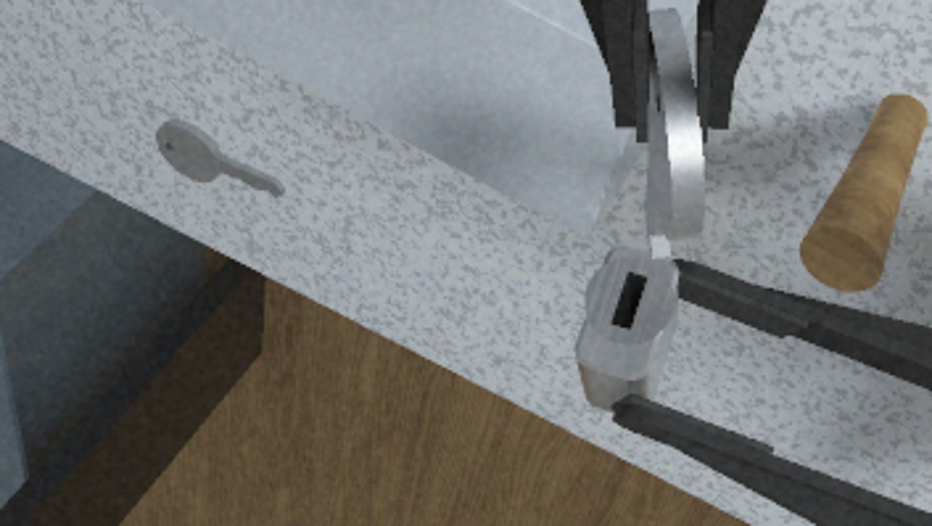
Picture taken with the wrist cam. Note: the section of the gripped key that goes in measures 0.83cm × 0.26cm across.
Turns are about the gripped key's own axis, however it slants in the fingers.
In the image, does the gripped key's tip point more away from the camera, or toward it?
Away
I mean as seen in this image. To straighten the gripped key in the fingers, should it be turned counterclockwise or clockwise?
Clockwise
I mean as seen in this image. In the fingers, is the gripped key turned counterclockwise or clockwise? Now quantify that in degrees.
Counterclockwise, 9 deg
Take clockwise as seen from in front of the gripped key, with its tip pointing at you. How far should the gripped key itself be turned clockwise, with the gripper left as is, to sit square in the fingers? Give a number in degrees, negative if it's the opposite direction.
-9
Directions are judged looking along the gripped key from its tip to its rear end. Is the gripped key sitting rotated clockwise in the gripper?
Yes
